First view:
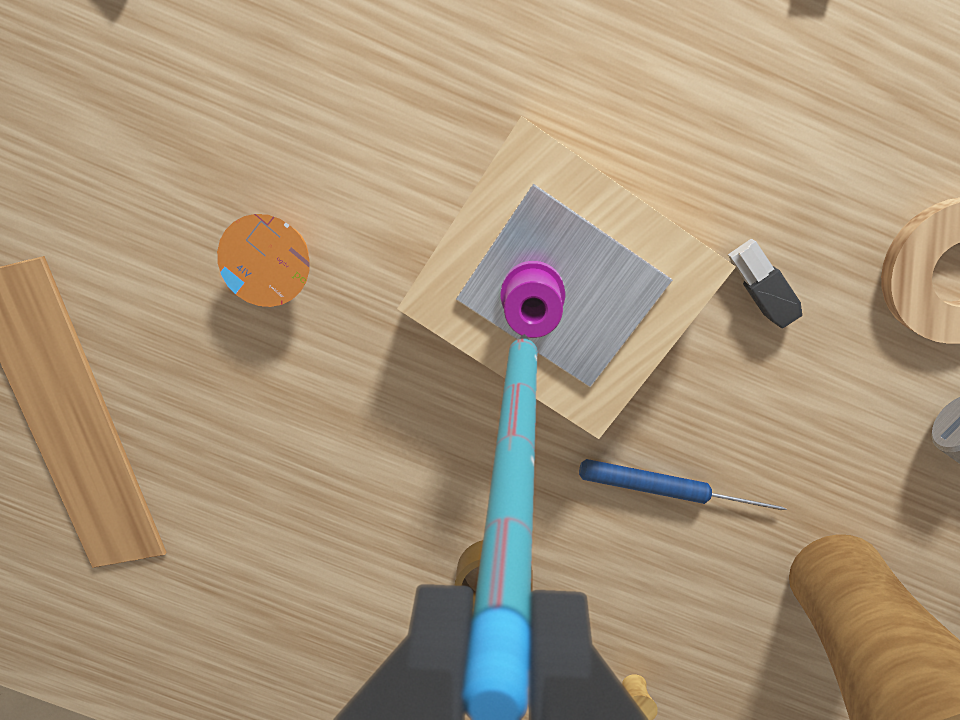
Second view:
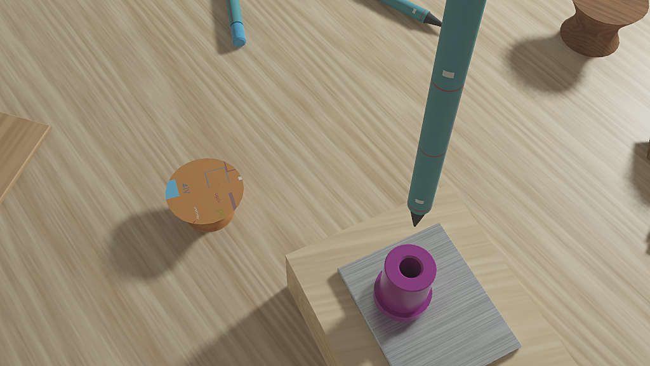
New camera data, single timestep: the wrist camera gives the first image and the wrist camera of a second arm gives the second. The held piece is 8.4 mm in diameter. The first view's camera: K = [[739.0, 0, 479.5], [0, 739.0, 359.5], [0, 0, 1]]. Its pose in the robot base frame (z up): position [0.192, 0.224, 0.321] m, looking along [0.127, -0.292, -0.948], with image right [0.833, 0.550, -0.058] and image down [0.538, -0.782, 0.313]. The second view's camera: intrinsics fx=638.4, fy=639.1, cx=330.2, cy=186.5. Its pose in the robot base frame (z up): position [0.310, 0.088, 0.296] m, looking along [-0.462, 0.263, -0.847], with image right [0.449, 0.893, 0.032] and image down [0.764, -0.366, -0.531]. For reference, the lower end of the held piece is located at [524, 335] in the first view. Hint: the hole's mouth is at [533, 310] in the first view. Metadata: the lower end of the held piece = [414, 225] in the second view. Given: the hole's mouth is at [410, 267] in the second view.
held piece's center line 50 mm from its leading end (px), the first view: [519, 398]
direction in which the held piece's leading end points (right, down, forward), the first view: [0.08, -0.35, 0.93]
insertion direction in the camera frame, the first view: [0.06, -0.31, 0.95]
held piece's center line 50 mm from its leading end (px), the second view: [432, 145]
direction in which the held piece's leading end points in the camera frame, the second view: [0.01, 0.51, 0.86]
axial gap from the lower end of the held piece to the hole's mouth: 3.14 cm
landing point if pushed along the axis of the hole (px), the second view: [403, 263]
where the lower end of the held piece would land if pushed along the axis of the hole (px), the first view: [524, 310]
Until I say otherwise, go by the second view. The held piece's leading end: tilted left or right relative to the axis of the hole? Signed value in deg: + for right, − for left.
2
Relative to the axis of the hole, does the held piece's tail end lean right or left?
left
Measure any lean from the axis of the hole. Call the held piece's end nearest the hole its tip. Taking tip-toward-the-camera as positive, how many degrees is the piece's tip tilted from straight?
-2 degrees
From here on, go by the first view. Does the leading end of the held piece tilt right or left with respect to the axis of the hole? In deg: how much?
right, 1 deg
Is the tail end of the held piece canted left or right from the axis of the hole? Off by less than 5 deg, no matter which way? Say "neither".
neither
